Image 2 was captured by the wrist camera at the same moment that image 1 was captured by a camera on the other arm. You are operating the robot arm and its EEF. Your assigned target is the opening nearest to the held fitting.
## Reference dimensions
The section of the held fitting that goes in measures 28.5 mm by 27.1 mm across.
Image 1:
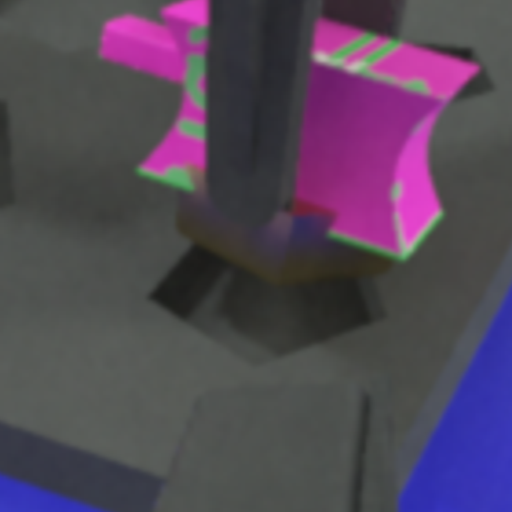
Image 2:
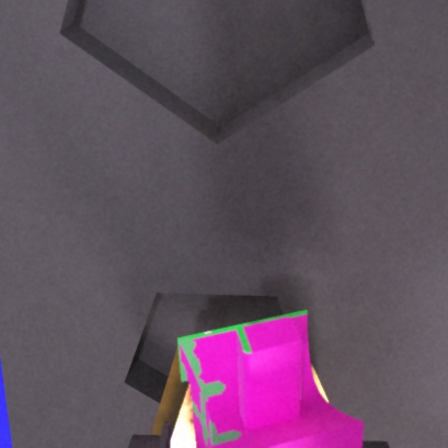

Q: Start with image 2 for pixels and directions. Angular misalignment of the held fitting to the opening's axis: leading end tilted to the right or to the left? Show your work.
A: Leading end at x=236, y=381
10 mm back along its center line: x=252, y=430
If it were straight, that would be at x=232, y=429
The difference has a component of 20.3 px to the right
At about 6.69 px/mm, that's 20.3 / 6.69 = 3.0 mm
Its rear end leans asin(3.0 / 10) = 17° that way, so its leading end points to the left
Final answer: left

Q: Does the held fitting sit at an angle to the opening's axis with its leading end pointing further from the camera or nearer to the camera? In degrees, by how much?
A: nearer, 2°

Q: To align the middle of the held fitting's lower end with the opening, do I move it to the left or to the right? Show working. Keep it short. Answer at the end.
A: Leading end at x=236, y=381, opening at x=216, y=361
Gap along the axis ≈ 4.5 mm
Pushed straight in, it lands at x=237, y=362
Its miss has a component of 21.3 px to the right
Scale that way ≈ 5.95 px/mm
Offset = 21.3 / 5.95 = 3.6 mm
Final answer: left

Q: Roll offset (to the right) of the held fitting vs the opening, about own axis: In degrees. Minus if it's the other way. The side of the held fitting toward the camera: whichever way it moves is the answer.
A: -3
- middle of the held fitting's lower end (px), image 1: x=284, y=241
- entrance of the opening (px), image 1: x=272, y=282
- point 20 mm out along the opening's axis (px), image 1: x=271, y=158
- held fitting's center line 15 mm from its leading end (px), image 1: x=306, y=135
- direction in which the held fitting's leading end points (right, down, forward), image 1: [-0.23, 0.87, 0.42]
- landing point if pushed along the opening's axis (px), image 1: x=284, y=267

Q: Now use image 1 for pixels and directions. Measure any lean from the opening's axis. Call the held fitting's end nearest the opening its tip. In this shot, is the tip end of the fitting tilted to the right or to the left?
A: It's tilted to the left.

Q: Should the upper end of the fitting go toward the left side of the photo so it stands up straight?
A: Yes
